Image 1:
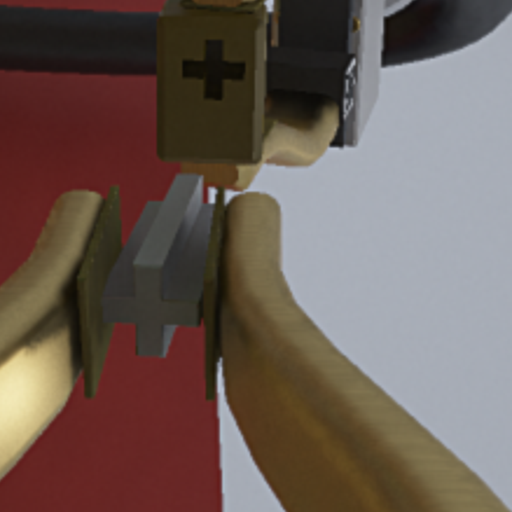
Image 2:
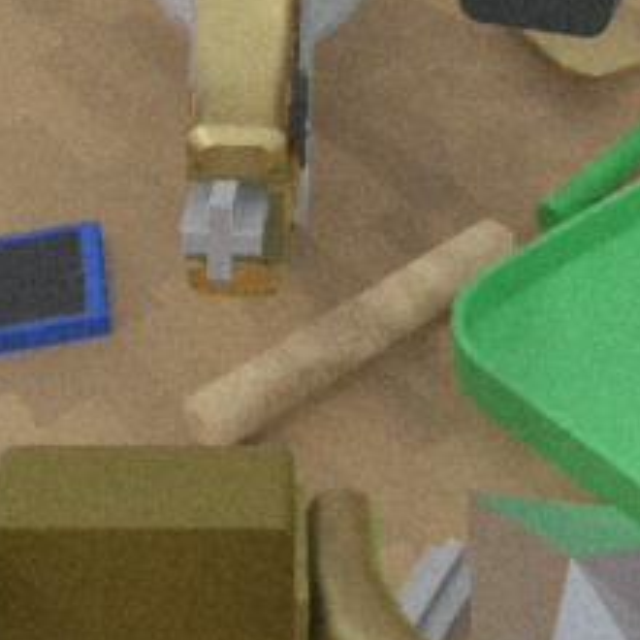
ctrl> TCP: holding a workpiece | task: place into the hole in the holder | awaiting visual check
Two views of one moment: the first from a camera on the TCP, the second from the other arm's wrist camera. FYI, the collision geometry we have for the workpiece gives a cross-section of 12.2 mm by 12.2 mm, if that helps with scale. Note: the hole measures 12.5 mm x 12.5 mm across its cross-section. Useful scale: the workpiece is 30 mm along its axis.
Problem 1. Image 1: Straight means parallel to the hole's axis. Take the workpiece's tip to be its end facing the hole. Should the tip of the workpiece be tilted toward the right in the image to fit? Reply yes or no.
no
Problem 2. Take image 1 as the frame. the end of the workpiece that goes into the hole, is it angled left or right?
right
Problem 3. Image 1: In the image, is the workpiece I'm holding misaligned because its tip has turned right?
Yes
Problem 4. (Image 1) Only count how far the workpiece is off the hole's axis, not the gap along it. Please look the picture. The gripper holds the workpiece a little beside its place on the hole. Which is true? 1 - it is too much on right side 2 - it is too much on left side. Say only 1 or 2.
1
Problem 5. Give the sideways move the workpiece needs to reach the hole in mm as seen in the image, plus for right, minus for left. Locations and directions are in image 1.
-1 mm
